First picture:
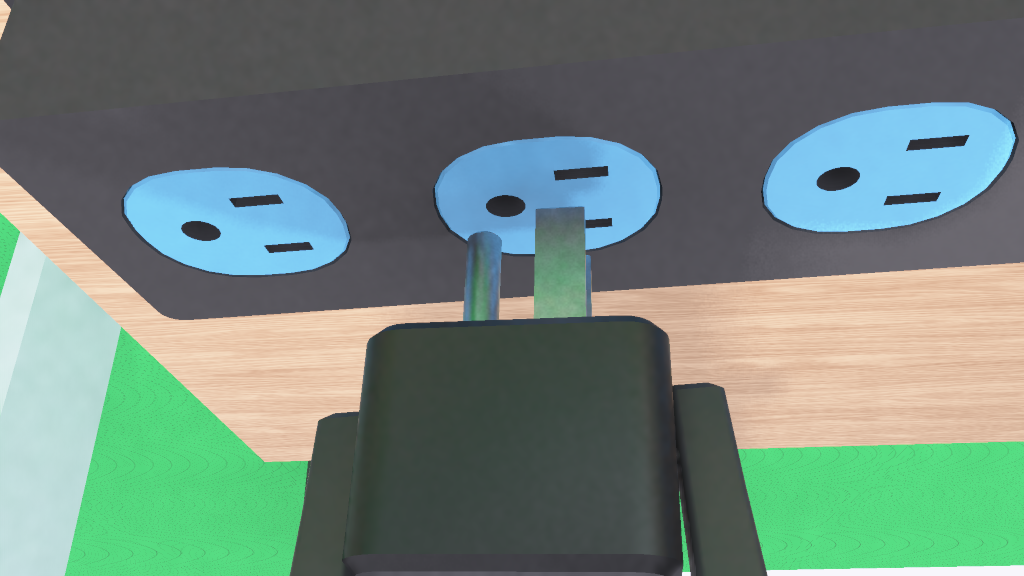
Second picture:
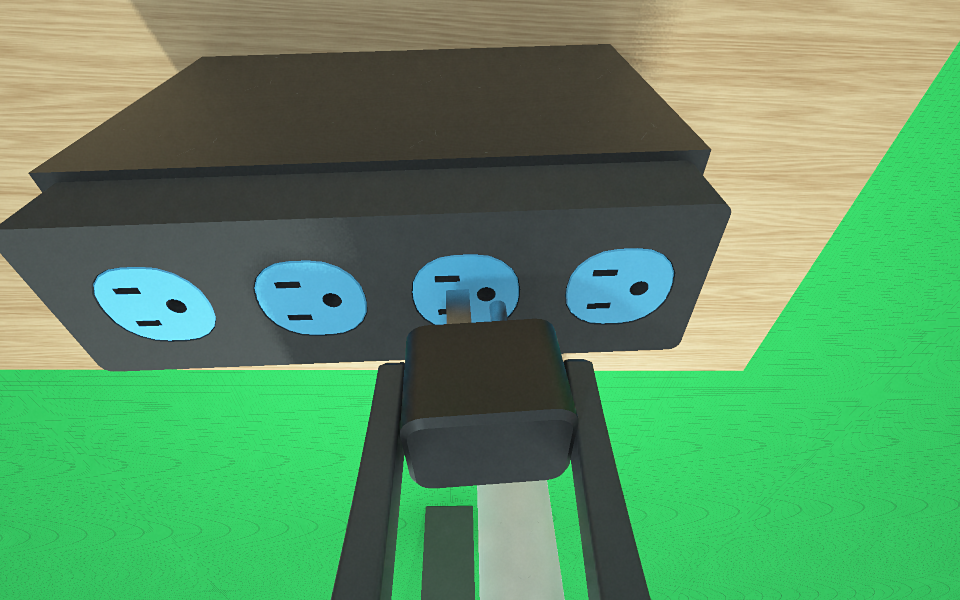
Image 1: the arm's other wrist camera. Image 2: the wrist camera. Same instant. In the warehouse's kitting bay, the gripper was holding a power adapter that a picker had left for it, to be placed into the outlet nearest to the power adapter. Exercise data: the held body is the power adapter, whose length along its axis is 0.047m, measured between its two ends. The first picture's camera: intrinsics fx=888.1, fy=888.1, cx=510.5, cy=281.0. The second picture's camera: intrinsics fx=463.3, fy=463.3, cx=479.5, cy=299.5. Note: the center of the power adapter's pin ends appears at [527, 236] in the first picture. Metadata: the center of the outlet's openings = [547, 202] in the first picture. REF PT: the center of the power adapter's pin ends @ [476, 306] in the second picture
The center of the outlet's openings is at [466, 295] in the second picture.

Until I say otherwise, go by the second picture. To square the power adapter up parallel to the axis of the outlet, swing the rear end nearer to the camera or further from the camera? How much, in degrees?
0.0 degrees
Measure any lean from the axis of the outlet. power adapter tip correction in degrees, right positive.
1.9
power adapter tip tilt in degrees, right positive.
-1.9
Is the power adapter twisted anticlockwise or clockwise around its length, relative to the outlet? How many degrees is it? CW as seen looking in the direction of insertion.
0.0 degrees
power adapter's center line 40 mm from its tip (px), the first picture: [520, 532]
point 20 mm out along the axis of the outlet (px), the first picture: [551, 333]
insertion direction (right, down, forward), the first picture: [0.00, -0.88, 0.48]
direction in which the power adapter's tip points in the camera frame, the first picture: [0.03, -0.88, 0.47]
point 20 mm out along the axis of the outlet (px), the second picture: [467, 345]
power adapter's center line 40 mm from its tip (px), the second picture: [488, 429]
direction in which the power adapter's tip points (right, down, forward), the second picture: [-0.07, -0.66, 0.74]
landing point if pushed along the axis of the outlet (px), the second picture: [476, 294]
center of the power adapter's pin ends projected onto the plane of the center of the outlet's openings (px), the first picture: [526, 204]
